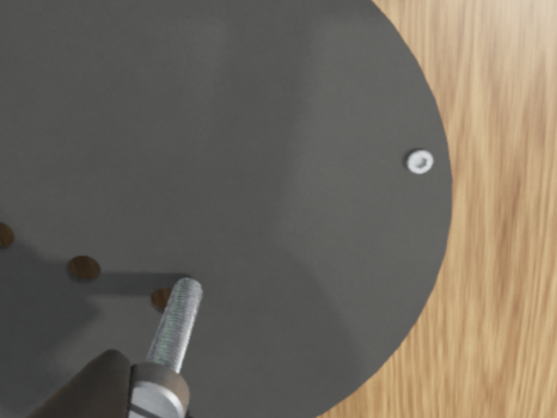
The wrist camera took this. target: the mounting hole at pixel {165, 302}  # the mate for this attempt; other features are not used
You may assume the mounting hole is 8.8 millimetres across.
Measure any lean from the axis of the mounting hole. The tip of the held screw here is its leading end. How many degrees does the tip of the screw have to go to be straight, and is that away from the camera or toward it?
2°, toward the camera
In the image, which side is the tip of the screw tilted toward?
Right
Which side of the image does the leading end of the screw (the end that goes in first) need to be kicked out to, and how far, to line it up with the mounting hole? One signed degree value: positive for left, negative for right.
8°
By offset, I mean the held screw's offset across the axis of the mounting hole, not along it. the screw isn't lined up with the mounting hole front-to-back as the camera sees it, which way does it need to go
back, away from the camera
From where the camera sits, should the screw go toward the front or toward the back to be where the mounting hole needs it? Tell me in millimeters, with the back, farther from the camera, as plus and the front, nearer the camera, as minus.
+6.6 mm
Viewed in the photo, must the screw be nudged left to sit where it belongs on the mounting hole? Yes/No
Yes
